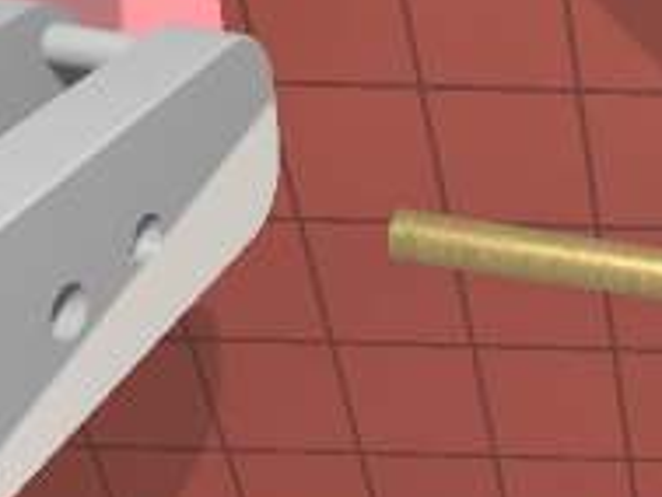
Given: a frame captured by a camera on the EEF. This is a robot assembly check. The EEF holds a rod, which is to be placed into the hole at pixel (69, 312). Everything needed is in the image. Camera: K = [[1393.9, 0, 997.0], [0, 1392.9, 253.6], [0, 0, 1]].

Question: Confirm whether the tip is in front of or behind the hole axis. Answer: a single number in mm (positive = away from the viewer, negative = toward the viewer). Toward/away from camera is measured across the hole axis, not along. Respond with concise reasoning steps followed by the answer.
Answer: Tip at [397, 233], hole at [69, 312]
Gap along the axis ≈ 23.1 mm
Pushed straight in, it lands at [159, 197]
Its miss has a component of 64.9 px away from the viewer
Scale that way ≈ 5.65 px/mm
Offset = 64.9 / 5.65 = 11.5 mm
So: 11.5
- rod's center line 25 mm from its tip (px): [648, 272]
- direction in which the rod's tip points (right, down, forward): [-0.98, -0.15, -0.09]
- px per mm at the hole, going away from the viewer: 6.3
